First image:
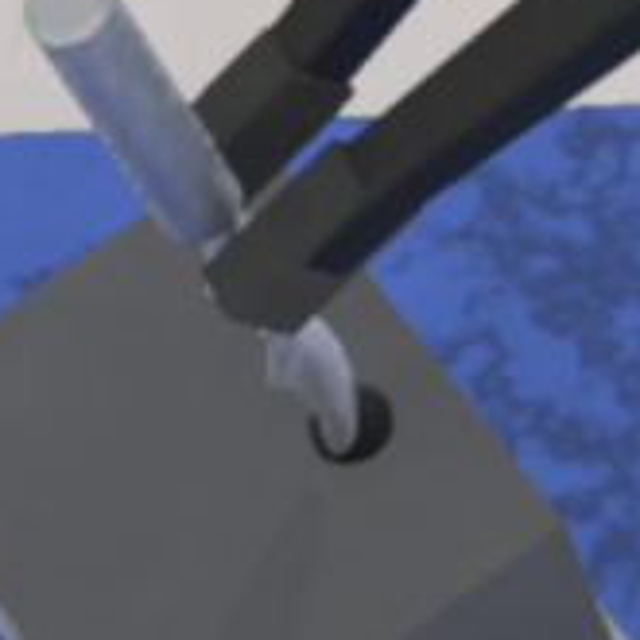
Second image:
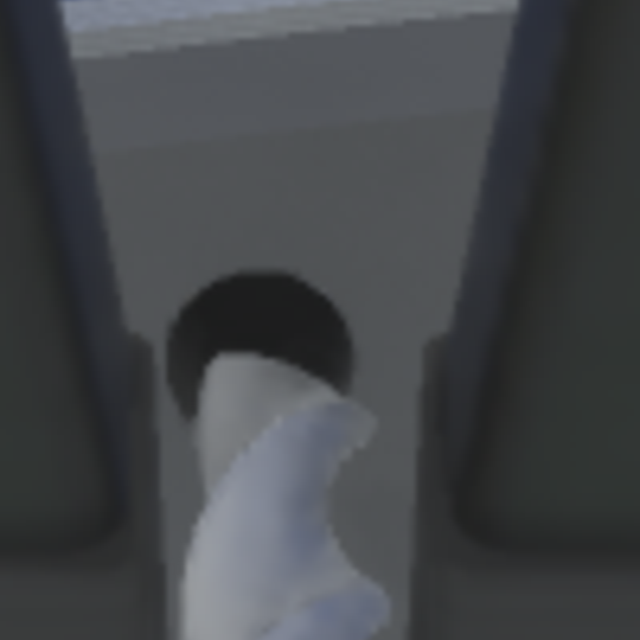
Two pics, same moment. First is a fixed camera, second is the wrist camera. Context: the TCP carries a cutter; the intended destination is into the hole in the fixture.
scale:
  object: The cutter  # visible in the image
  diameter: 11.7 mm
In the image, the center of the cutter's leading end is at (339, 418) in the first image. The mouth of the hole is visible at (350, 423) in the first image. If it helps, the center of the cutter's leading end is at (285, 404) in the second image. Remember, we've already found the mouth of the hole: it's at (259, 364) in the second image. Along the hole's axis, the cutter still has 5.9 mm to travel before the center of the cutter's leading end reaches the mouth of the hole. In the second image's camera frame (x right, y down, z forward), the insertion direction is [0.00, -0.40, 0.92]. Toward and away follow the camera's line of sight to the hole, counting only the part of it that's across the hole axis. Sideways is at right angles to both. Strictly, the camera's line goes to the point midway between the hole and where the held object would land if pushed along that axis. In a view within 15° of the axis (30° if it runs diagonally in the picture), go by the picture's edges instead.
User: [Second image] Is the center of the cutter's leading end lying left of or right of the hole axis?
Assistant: Right
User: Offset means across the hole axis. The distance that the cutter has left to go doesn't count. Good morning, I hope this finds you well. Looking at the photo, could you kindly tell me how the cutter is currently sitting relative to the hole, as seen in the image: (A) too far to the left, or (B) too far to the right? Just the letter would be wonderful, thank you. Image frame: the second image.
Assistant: B
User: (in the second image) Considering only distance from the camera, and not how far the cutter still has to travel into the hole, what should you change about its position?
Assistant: Move it closer to the camera
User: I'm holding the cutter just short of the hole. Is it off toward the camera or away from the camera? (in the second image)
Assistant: It's off away from the camera.
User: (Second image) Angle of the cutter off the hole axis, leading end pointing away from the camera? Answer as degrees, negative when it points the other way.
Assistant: -3
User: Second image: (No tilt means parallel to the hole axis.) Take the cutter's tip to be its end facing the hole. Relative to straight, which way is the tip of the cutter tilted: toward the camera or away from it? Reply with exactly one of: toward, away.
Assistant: toward
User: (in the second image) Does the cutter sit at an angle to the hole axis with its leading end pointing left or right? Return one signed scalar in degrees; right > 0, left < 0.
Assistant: 0
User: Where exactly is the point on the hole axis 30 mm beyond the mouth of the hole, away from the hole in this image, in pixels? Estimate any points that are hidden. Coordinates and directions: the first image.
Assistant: (304, 329)
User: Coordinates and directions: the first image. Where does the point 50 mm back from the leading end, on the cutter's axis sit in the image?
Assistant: (240, 266)
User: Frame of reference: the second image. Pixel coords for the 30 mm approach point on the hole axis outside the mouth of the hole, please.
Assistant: (256, 498)
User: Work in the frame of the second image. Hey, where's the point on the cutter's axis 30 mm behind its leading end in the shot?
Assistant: (286, 581)
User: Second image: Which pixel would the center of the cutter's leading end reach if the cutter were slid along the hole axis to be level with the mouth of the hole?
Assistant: (285, 380)
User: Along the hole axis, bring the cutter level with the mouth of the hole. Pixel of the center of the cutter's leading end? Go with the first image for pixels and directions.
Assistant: (348, 436)
